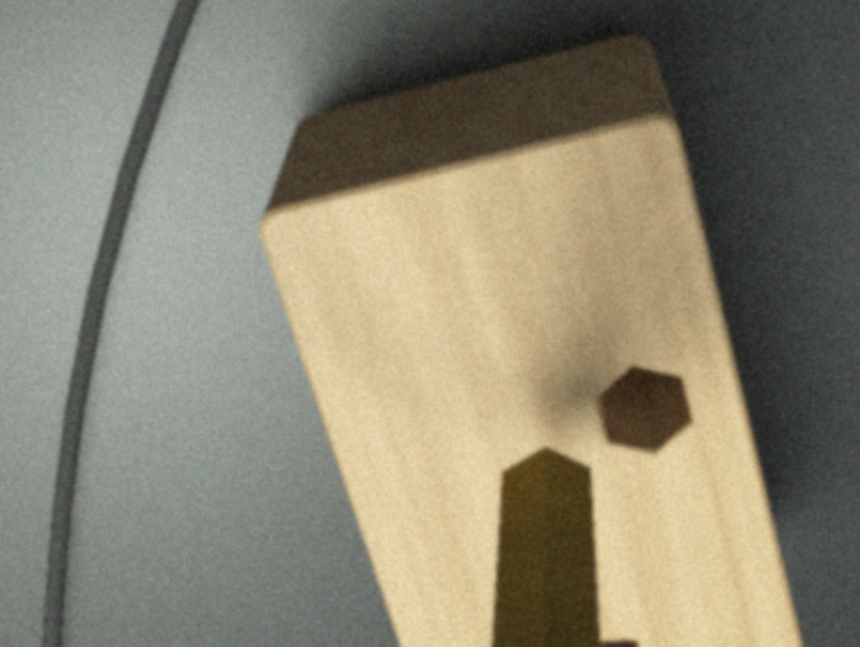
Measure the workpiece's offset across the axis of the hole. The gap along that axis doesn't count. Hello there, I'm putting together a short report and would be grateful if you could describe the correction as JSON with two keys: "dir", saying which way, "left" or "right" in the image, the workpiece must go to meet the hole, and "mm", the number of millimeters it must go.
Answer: {"dir": "right", "mm": 13.2}

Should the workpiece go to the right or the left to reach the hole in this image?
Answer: The right

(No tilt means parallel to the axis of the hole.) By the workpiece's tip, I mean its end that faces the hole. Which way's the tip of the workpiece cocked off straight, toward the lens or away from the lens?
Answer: Away

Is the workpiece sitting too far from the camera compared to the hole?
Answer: Yes

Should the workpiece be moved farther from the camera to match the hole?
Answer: No

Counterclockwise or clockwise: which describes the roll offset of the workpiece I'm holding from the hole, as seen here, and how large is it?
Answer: Clockwise, 11°.

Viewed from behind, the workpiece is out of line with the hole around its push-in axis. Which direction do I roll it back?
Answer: Counterclockwise

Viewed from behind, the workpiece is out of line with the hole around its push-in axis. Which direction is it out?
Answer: Clockwise
